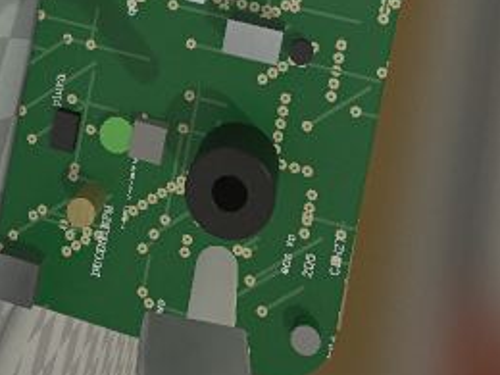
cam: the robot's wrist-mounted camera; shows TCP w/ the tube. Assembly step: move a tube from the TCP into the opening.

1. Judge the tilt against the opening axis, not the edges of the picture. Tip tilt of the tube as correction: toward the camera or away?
As correction, the tip should be tilted 6° toward the camera.

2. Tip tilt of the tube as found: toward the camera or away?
As found, the tip is tilted 6° away from the camera.

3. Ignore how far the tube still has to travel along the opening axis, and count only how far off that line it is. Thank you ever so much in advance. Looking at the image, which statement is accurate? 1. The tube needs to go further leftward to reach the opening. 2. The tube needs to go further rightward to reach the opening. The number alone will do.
1

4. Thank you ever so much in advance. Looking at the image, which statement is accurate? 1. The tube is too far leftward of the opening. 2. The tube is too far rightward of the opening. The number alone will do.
2

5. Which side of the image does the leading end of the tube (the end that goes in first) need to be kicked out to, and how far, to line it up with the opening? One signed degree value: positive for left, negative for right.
-4°

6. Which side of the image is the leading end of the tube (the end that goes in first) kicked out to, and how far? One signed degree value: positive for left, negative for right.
4°
